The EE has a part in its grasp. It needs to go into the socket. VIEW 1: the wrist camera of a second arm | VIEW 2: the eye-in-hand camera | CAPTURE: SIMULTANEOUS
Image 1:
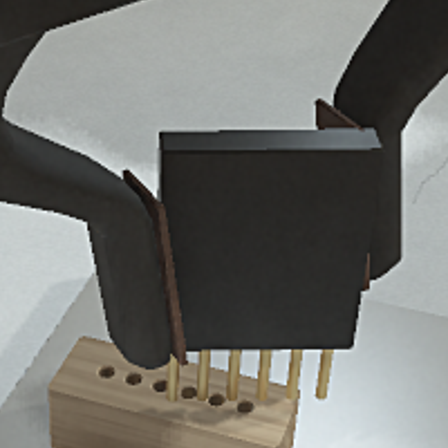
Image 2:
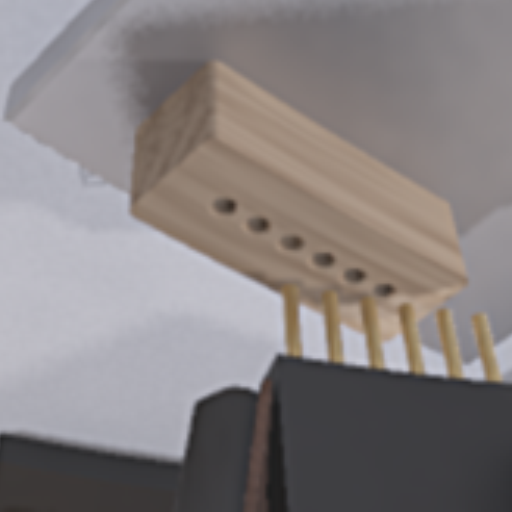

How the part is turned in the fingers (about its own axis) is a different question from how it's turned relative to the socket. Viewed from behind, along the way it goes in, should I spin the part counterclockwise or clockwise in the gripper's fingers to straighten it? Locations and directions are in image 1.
counterclockwise
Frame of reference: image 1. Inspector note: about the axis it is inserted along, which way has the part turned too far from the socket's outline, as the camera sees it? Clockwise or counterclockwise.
counterclockwise
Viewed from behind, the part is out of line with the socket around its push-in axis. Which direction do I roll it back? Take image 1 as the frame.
Clockwise
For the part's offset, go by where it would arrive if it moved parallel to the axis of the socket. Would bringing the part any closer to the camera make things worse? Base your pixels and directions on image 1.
Yes
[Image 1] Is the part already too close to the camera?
Yes
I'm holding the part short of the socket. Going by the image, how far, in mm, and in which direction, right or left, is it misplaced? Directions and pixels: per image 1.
9 mm, right
